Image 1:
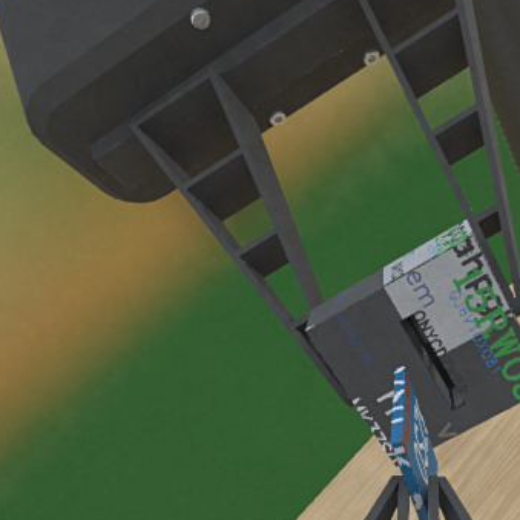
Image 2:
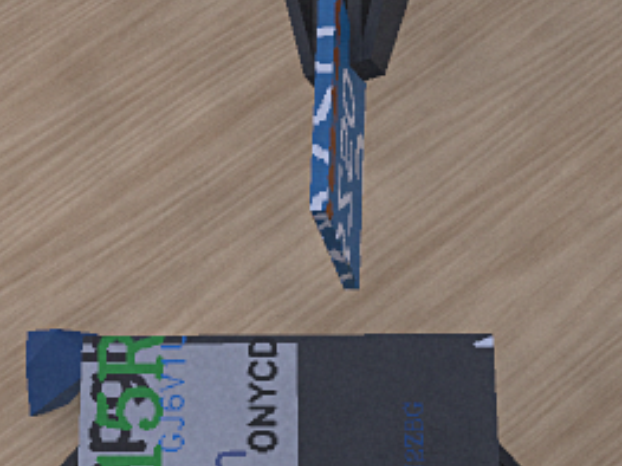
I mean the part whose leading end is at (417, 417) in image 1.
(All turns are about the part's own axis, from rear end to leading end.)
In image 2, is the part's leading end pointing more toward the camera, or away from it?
toward
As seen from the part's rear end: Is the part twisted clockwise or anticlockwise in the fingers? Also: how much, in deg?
17° anticlockwise
